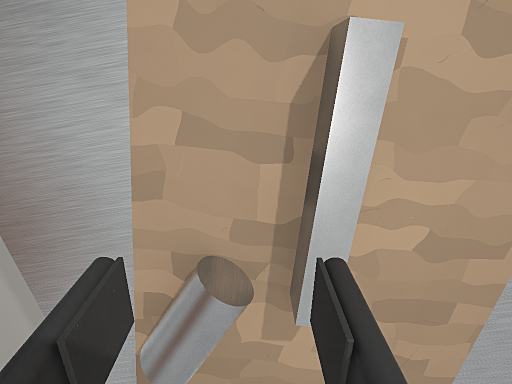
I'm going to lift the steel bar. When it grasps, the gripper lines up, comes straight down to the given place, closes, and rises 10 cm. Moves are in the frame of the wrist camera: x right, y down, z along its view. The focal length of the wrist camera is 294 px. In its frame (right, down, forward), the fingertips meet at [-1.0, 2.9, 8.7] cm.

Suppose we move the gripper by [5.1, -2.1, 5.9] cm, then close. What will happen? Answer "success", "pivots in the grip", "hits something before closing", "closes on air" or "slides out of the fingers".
closes on air

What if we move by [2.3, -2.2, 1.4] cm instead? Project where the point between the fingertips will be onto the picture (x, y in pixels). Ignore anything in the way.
[294, 212]

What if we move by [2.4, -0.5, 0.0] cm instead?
[301, 273]

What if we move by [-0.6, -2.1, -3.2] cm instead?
[169, 236]

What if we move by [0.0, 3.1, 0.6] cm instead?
[224, 381]

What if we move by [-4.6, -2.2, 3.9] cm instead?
[124, 208]

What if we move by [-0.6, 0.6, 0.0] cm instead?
[202, 309]

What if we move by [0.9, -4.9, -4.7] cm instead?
[250, 45]

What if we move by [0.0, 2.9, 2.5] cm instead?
[229, 345]
